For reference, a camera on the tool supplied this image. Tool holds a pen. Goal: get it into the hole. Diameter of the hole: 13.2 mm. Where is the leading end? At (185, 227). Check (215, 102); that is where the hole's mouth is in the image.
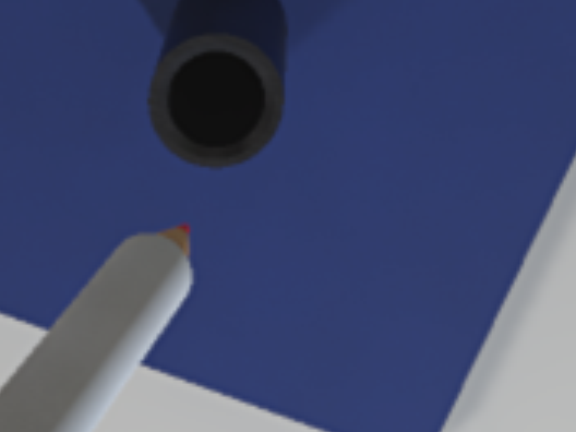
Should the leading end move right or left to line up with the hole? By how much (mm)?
right, 0.9 mm
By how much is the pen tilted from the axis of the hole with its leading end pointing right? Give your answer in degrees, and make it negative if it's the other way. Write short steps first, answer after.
Leading end at (185, 227)
50 mm back along its center line: (82, 363)
If it were straight, that would be at (159, 361)
The difference has a component of 75.8 px left
At about 8.72 px/mm, that's 75.8 / 8.72 = 8.7 mm
Its back end leans asin(8.7 / 50) = 10° that way, so its leading end points right
=> 10
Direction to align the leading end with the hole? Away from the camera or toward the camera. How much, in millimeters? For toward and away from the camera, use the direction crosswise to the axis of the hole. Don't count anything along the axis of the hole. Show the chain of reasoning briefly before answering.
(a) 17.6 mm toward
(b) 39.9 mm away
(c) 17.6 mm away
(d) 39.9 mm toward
Leading end at (185, 227), hole at (215, 102)
Gap along the axis ≈ 1.2 mm
Pushed straight in, it lands at (185, 225)
Its miss has a component of 126.2 px away from the camera
Scale that way ≈ 7.16 px/mm
Offset = 126.2 / 7.16 = 17.6 mm
=> a
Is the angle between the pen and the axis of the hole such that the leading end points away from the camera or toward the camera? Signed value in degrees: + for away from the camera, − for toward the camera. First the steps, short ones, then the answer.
Leading end at (185, 227)
50 mm back along its center line: (82, 363)
If it were straight, that would be at (159, 361)
The difference has a component of 18.9 px away from the camera
At about 8.09 px/mm, that's 18.9 / 8.09 = 2.3 mm
Its back end leans asin(2.3 / 50) = 3° that way, so its leading end points toward the camera
=> -3
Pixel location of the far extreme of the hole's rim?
(206, 149)
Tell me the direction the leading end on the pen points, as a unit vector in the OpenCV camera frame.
[0.32, -0.43, 0.85]
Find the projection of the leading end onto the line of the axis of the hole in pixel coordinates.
(215, 104)
